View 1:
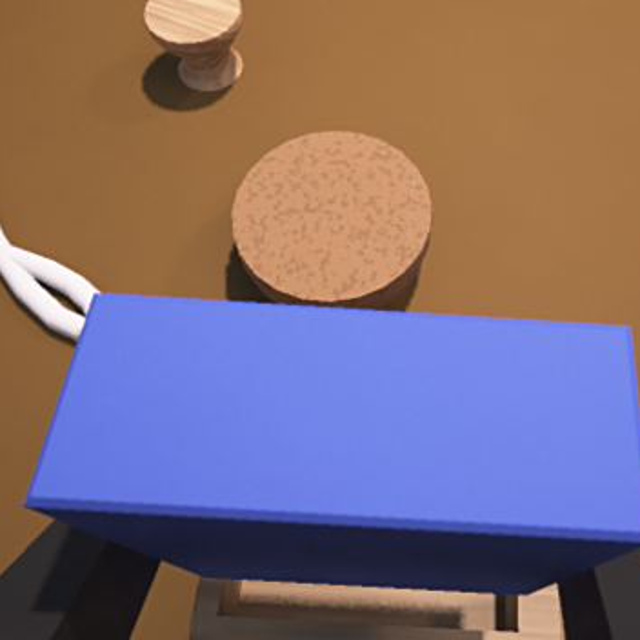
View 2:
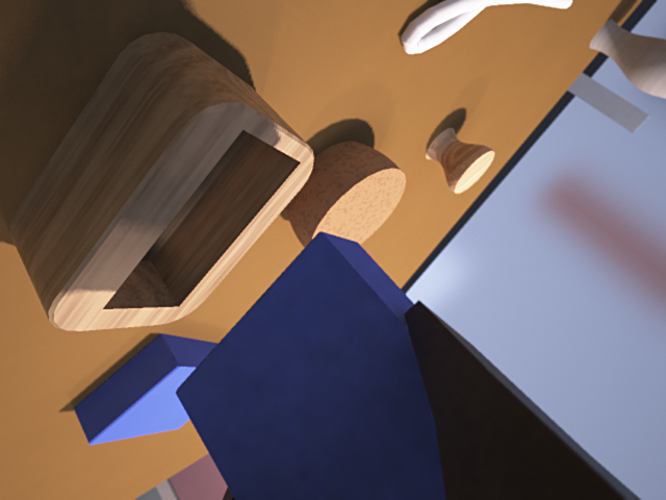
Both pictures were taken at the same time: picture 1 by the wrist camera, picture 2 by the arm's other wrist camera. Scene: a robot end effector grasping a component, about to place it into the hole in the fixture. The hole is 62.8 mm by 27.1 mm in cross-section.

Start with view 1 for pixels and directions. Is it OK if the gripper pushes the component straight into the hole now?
Yes. It's lined up and straight, so guide it straight in.
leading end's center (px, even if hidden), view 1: x=371, y=523
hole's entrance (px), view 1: x=374, y=551
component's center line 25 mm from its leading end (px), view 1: x=368, y=499
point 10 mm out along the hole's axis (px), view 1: x=373, y=546
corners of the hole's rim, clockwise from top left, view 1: x=241, y=477, x=516, y=493, x=518, y=632, x=216, y=616
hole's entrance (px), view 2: x=205, y=232
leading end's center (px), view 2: x=267, y=313
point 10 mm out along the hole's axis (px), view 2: x=223, y=257
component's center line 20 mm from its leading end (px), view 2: x=312, y=376
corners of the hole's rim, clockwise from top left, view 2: x=243, y=129, x=301, y=162, x=179, y=306, x=102, y=309
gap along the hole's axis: 30 mm
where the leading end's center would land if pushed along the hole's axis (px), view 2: x=209, y=233
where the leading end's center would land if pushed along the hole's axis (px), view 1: x=375, y=543
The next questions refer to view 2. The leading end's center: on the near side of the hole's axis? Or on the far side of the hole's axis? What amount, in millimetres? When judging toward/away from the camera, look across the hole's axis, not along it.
1 mm to the far side
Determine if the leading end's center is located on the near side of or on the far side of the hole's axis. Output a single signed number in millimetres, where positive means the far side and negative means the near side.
+1
